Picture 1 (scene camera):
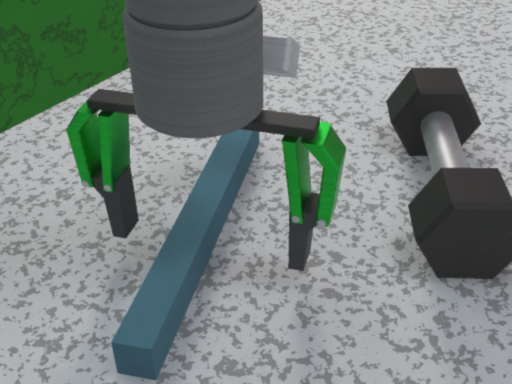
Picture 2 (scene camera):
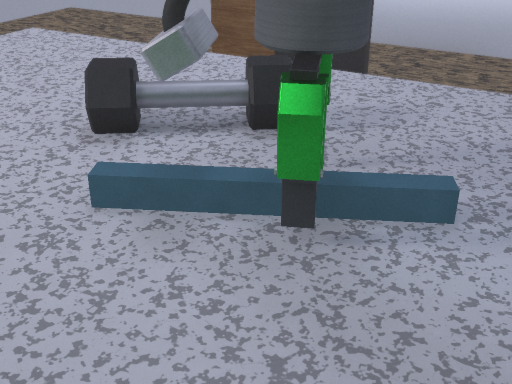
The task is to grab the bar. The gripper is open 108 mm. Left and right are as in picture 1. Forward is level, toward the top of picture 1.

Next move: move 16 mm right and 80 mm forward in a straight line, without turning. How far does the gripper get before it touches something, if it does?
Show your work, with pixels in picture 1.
Path of the gripper's tip: (210, 243) to (237, 172)
Height above the table: 14 mm to 14 mm
Nothing is in the way.
Answer: All the way
